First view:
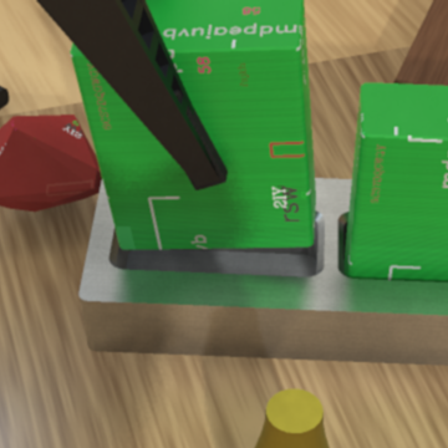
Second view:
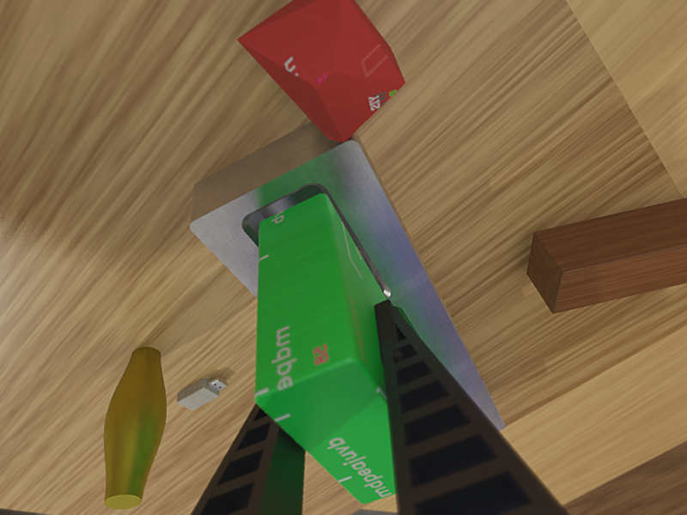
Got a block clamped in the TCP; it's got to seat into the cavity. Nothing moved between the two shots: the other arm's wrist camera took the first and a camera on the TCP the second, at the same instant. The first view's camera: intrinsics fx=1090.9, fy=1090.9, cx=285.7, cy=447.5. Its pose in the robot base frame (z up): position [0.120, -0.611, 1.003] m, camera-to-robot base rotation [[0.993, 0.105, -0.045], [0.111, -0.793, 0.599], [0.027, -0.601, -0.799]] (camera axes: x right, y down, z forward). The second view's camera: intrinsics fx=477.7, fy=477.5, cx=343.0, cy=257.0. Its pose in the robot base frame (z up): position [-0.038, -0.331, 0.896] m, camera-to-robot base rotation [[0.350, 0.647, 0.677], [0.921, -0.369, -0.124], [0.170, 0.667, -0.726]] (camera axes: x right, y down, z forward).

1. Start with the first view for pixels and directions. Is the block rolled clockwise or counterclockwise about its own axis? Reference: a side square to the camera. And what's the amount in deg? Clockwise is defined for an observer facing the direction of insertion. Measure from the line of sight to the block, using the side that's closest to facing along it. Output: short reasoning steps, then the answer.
Across its leading end, its midline runs from [126, 224] to [313, 220]
Square to the camera, that would run from [125, 236] to [312, 208]
So it's rolled about 11° clockwise
Answer: clockwise, 11°

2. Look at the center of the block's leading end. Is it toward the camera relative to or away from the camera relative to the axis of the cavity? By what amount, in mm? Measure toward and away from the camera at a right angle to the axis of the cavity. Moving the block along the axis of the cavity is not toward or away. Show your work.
The first view: leading end at [219, 222], cavity at [218, 238]
The second view: leading end at [330, 269], cavity at [323, 262]
Let g be the gap along the axis, d the offset away from the first view's camera, and s the offset to the right in the first view
s ≈ 0.2 mm
In the first view it looks 4.8 mm out along the axis: 0.74 g + 0.67 d = 4.8
In the second view it looks 2.0 mm across the axis (right is positive): 0.92 d + 0.4 s = 2.0
Solving: g = 4.6 mm, d = 2.1 mm
Answer: away, 2.1 mm

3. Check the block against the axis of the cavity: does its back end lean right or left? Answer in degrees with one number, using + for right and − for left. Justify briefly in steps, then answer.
Leading end at [219, 222]
50 mm back along its center line: [197, 81]
If it were straight, that would be at [215, 81]
The difference has a component of 17.8 px left
At about 3.7 px/mm, that's 17.8 / 3.7 = 4.8 mm
Its back end leans asin(4.8 / 50) = 6° that way, so its leading end points right
Answer: -6

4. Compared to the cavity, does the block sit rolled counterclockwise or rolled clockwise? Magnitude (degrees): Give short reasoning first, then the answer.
Across its leading end, its midline runs from [126, 224] to [313, 220]
Matched to the cavity, that would run from [126, 225] to [313, 219]
So it's rolled about 1° clockwise
Answer: clockwise, 1°
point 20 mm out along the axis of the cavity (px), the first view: [217, 187]
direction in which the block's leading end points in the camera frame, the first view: [0.07, 0.60, 0.80]
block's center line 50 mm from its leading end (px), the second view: [349, 385]
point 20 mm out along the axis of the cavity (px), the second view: [332, 303]
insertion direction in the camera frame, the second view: [-0.17, -0.67, 0.73]
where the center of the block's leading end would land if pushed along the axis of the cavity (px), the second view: [328, 260]
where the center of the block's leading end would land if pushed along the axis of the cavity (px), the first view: [219, 233]

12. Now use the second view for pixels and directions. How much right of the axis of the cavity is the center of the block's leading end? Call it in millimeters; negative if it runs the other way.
+2.0

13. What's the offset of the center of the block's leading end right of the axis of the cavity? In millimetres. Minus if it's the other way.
+2.0
